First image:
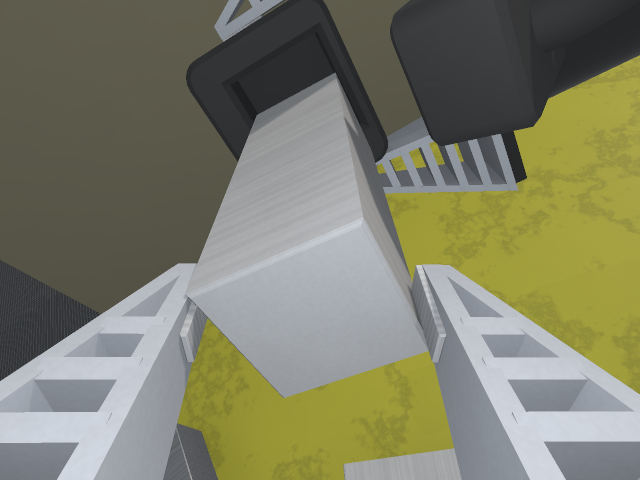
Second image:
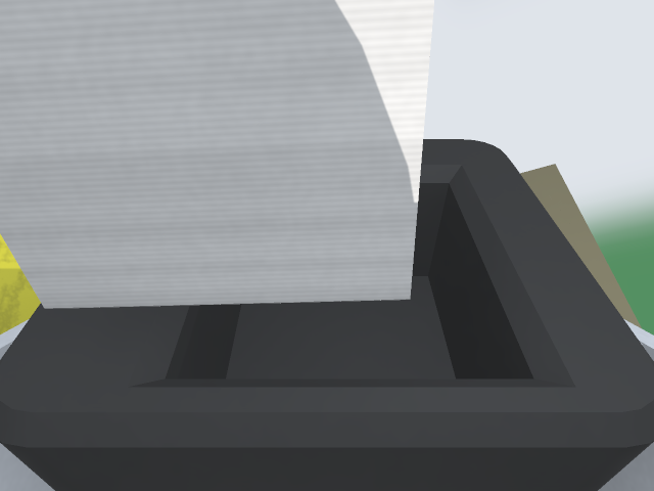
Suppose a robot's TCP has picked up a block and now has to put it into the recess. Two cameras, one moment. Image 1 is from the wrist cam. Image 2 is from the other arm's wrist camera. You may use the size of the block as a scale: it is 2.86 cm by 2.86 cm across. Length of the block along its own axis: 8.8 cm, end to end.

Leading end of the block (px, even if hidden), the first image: x=315, y=132
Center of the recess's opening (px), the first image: x=298, y=105
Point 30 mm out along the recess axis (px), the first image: x=301, y=126
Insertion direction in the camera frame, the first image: [-0.08, -0.48, 0.88]
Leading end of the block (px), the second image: x=255, y=217
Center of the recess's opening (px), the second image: x=344, y=242
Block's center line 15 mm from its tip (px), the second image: x=229, y=68
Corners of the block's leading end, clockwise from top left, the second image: x=173, y=171, x=373, y=162, x=399, y=300, x=61, y=308
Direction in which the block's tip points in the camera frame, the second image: [0.05, 0.83, 0.56]
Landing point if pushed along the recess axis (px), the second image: x=259, y=249
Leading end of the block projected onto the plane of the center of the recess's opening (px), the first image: x=314, y=129
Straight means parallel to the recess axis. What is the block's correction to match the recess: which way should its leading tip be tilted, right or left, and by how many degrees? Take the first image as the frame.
Left, 4 degrees
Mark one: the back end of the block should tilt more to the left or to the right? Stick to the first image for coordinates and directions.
right
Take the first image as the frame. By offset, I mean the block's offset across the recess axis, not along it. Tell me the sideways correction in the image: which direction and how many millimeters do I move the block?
Left, 6 mm
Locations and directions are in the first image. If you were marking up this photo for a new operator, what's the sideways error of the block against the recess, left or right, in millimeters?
Right, 6 mm
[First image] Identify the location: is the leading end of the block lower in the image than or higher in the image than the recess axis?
Lower
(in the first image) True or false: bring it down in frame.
False
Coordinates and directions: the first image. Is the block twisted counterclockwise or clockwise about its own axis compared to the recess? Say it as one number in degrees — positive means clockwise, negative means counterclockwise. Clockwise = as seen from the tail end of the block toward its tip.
1
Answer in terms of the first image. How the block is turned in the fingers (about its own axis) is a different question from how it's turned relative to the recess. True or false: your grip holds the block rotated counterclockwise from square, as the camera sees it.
True
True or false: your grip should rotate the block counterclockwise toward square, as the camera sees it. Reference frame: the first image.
False
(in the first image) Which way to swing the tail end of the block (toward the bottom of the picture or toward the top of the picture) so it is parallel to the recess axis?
Up
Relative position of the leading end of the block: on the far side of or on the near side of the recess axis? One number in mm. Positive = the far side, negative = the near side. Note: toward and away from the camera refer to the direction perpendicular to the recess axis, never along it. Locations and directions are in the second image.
0
